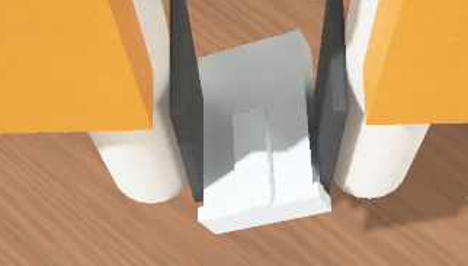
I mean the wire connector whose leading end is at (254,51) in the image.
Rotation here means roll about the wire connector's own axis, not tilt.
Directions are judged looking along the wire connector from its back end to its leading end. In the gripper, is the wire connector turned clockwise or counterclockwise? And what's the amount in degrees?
21 deg counterclockwise
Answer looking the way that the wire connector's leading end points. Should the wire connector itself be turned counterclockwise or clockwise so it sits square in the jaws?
Clockwise
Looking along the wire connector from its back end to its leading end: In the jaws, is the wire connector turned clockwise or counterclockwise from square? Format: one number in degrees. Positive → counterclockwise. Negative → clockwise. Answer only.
+21
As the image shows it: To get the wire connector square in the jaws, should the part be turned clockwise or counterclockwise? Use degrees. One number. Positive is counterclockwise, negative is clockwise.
-21
